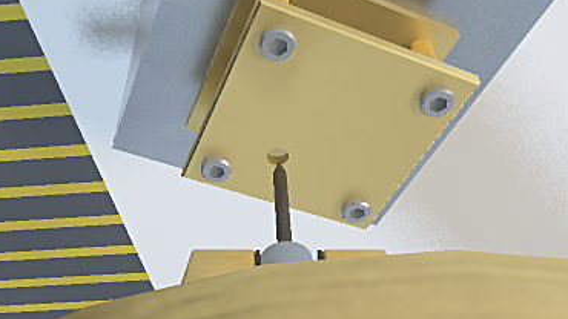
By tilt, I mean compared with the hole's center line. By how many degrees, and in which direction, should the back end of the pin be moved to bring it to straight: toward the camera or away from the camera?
5°, away from the camera
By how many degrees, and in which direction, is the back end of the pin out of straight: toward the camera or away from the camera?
5°, toward the camera
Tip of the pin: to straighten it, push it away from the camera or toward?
Toward
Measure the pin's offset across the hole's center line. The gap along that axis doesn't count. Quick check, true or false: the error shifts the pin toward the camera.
True
